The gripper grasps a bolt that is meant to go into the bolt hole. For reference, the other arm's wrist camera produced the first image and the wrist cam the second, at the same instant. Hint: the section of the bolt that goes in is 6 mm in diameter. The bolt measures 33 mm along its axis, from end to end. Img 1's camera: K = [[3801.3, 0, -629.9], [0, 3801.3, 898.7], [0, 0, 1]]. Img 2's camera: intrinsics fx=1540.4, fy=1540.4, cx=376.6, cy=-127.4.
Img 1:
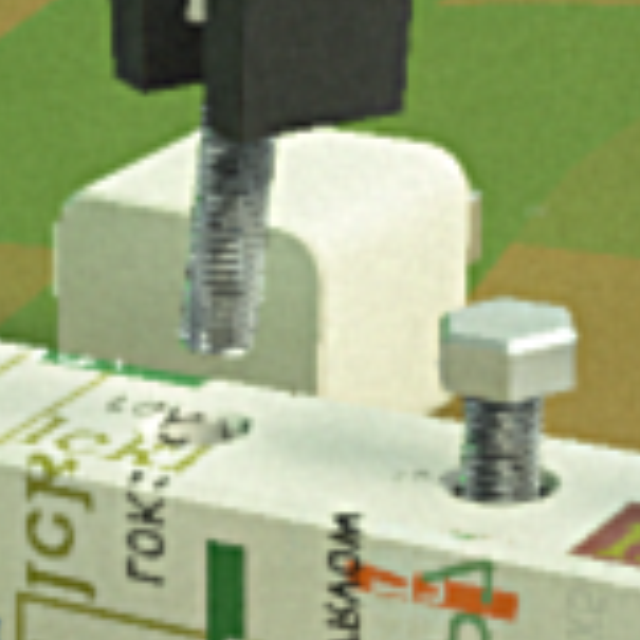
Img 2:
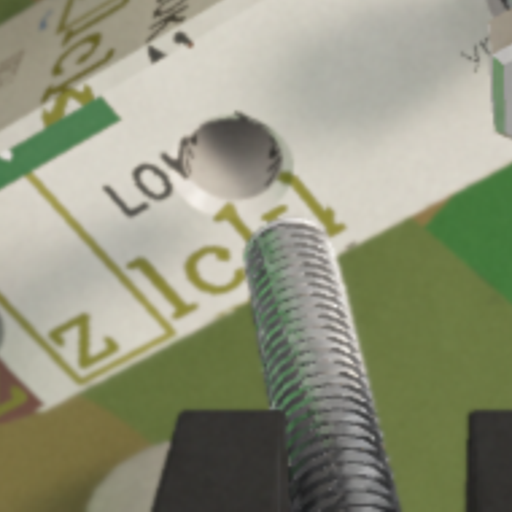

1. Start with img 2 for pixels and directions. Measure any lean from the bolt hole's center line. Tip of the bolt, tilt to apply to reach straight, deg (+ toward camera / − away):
2°
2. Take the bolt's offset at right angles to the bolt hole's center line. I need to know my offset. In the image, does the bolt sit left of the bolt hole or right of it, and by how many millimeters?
Right of it, 4.4 mm
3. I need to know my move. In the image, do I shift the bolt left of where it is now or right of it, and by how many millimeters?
Left of it, 4.4 mm
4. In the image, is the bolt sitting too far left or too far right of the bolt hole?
Right
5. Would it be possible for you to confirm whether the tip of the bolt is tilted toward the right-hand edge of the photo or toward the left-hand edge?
It is tilted toward the left-hand edge.
